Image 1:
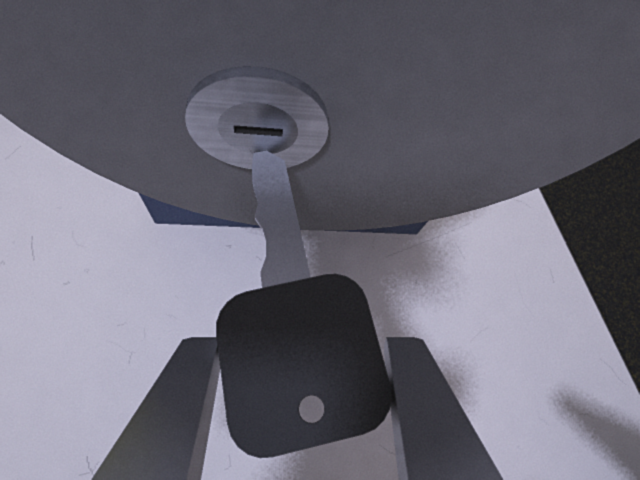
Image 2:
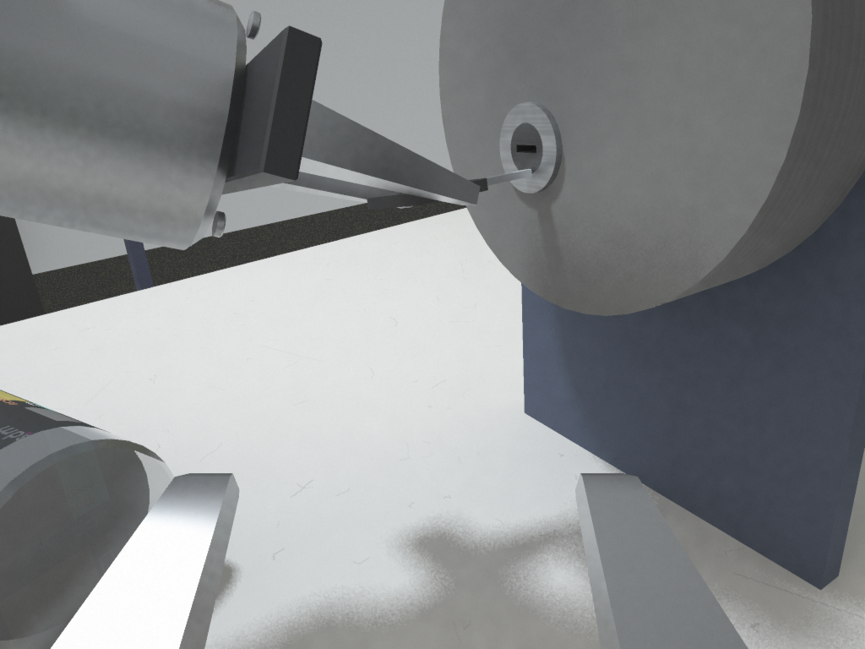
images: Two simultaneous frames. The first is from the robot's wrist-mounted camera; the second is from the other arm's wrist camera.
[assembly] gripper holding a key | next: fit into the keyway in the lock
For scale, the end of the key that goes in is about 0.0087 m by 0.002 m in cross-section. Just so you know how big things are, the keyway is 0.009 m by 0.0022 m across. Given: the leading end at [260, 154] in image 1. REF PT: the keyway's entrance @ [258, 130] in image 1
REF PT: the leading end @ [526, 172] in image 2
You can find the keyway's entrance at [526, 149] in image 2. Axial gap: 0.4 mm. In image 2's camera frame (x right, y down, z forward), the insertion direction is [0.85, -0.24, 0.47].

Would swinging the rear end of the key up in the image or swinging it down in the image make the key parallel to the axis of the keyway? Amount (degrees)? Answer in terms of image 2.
up, 1°
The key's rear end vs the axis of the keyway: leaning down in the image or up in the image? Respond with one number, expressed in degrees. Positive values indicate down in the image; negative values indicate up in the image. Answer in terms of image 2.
1
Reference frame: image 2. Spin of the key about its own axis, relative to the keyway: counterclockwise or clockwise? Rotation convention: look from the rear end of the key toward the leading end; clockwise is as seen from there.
counterclockwise
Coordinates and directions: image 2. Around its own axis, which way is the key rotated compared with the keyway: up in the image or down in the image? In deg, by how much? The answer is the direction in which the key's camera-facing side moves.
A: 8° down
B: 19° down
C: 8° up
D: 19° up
C
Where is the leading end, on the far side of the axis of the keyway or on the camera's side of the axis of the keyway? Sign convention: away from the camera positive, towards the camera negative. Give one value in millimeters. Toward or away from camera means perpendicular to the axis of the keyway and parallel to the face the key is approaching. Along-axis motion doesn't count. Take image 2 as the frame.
0.6
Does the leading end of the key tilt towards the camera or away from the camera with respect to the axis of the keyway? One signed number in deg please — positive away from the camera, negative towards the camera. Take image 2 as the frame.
12
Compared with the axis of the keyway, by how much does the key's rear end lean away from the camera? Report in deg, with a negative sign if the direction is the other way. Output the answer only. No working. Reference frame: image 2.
-12
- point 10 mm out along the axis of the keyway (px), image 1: [255, 176]
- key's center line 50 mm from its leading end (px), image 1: [313, 421]
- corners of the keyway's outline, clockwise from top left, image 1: [233, 125], [283, 128], [282, 136], [234, 132]
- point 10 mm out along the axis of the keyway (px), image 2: [499, 152]
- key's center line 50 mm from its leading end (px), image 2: [399, 199]
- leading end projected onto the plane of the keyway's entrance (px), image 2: [527, 172]
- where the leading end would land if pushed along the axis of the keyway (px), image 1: [260, 152]
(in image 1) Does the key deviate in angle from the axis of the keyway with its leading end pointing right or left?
left
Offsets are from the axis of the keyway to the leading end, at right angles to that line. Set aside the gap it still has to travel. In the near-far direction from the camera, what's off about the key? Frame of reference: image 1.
It's too far from the camera.
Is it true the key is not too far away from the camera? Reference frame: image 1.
No
